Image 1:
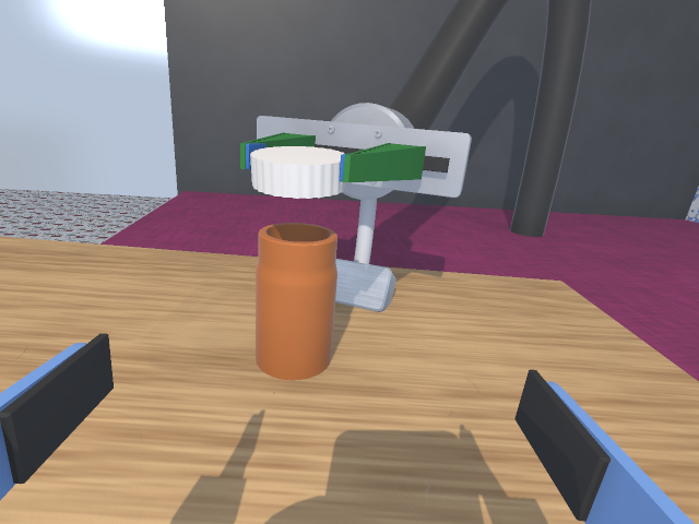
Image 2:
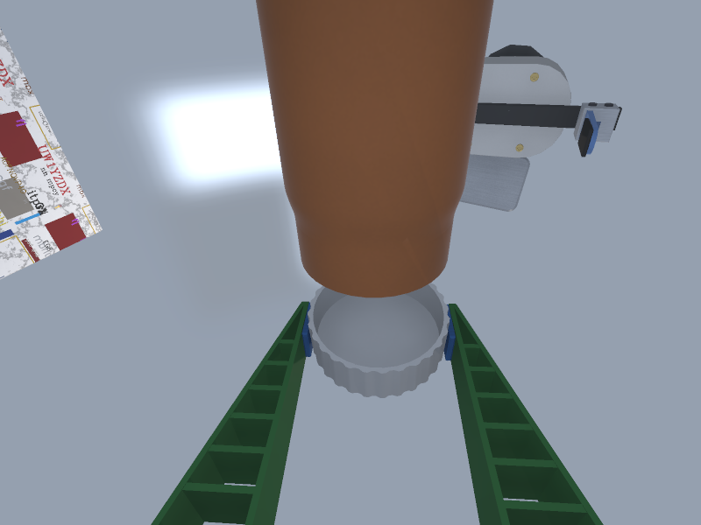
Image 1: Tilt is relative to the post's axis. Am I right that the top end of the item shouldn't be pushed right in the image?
No
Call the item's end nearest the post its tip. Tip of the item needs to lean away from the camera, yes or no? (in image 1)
No
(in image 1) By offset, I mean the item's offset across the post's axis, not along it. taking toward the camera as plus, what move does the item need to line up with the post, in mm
-3 mm
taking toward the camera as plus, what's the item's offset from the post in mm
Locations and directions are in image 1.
+3 mm
